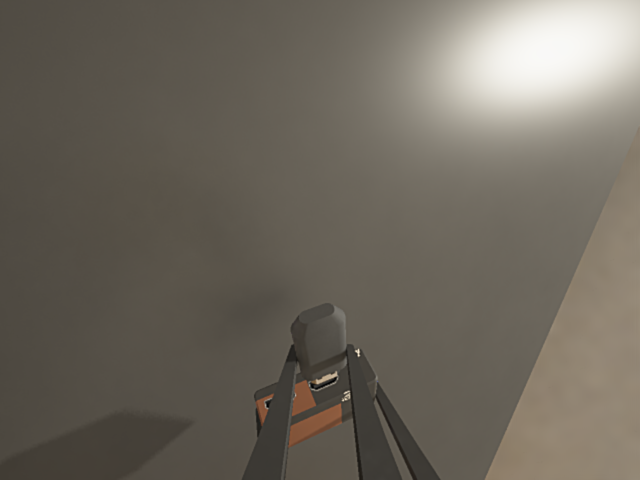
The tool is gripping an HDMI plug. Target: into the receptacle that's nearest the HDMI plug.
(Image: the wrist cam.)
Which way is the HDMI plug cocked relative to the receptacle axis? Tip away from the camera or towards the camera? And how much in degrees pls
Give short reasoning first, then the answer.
If it were straight, the HDMI plug would be seen about 26° from end-on
It's seen about 25° from end-on
Its tail end leans 26 - 25 = 1° towards the camera, so its tip points away from the camera
Answer: 1 deg away
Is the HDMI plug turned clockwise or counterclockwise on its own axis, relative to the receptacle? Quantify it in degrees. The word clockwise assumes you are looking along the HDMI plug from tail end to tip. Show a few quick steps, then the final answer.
Across its tip, its midline runs from (310, 381) to (339, 370)
Matched to the receptacle, that would run from (310, 382) to (339, 369)
So it's rolled about 1° clockwise
Answer: 1 deg clockwise
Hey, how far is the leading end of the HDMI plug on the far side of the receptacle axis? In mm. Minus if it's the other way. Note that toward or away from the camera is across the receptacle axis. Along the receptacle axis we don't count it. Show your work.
Tip at (325, 375), receptacle at (324, 381)
Gap along the axis ≈ 19.2 mm
Pushed straight in, it lands at (327, 393)
Its miss has a component of 12.2 px towards the camera
Scale that way ≈ 1.98 px/mm
Offset = 12.2 / 1.98 = 6.2 mm
Answer: -6.2
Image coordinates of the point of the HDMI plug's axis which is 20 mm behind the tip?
(322, 354)
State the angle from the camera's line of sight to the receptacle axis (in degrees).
25
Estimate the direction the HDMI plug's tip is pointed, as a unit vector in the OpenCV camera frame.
[0.06, 0.70, 0.71]
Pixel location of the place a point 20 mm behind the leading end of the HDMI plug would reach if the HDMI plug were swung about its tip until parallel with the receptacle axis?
(323, 353)
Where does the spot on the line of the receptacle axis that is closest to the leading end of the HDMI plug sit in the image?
(322, 363)
